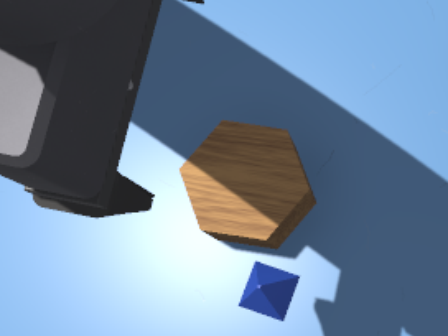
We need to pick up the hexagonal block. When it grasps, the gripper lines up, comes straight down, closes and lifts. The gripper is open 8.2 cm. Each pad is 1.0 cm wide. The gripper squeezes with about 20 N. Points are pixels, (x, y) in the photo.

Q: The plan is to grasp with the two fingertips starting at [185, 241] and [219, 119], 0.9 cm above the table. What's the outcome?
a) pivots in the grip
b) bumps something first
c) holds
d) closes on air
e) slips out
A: e
